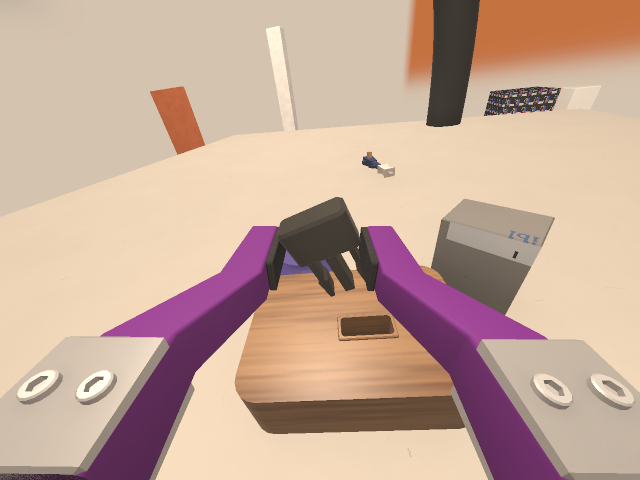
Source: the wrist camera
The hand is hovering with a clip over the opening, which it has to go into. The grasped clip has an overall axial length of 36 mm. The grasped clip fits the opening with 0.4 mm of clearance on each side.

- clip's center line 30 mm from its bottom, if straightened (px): (346, 217)
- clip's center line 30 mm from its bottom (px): (317, 229)

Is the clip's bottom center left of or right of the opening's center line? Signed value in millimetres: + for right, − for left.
-6.2

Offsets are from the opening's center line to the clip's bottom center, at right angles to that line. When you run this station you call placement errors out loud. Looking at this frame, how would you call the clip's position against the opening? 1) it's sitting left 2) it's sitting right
1
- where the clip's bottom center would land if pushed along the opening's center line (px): (350, 303)
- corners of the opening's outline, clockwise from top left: (340, 317), (389, 314), (395, 333), (341, 336)

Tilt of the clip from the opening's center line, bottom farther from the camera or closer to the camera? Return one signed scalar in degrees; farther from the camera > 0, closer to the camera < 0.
8

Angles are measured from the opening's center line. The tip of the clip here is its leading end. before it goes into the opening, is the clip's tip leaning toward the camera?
no
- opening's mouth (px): (366, 325)
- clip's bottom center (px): (349, 283)
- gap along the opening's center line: 12.4 mm

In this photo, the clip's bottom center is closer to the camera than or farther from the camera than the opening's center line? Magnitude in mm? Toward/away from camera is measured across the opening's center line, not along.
farther, 10.6 mm

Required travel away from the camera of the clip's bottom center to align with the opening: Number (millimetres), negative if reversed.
-10.6

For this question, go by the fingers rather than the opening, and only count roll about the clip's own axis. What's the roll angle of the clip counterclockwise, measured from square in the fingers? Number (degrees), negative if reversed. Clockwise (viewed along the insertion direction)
2

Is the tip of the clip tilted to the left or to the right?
The tip is tilted to the right.
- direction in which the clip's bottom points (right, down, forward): [0.43, 0.69, 0.58]
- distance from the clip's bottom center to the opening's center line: 12.3 mm
